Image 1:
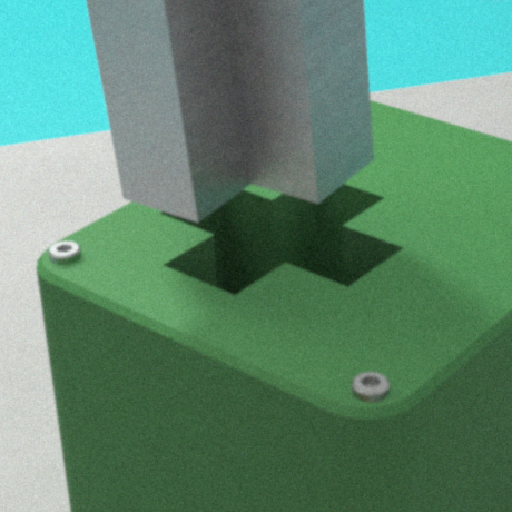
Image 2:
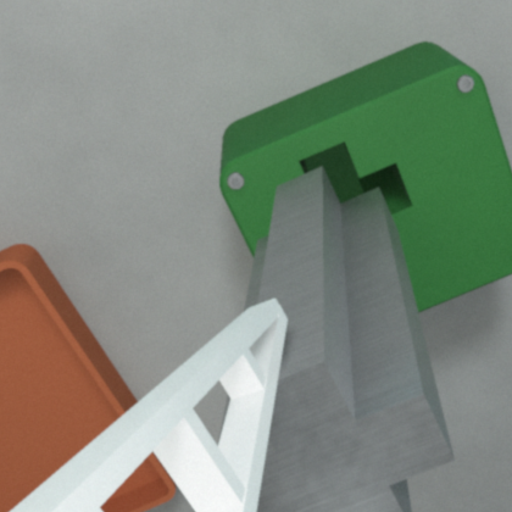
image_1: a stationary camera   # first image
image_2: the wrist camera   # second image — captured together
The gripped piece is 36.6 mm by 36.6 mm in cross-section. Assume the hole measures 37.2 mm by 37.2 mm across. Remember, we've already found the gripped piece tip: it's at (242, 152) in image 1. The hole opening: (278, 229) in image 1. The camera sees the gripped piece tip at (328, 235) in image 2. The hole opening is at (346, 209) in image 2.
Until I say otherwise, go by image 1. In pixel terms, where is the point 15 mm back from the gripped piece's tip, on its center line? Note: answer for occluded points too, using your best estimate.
(230, 56)
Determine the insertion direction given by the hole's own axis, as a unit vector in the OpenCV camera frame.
[0.02, 0.85, 0.53]
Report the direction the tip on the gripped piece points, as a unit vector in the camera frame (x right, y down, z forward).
[0.10, 0.82, 0.56]
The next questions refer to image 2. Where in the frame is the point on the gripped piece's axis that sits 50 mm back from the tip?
(329, 309)
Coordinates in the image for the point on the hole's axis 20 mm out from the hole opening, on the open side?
(354, 231)
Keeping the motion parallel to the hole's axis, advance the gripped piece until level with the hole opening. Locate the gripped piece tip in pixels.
(323, 217)
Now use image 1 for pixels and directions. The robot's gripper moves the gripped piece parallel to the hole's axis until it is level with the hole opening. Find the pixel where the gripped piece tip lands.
(246, 247)
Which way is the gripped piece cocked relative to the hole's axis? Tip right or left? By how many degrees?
right, 4°
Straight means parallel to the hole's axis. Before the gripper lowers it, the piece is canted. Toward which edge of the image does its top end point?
Left
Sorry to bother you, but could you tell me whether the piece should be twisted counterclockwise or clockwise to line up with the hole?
Clockwise
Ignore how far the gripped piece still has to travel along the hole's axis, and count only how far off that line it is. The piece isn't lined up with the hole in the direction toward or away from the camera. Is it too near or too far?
Too near
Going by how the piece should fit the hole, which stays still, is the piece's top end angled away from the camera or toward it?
The top end is angled 2 degrees toward the camera.
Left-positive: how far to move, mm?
-5.0 mm
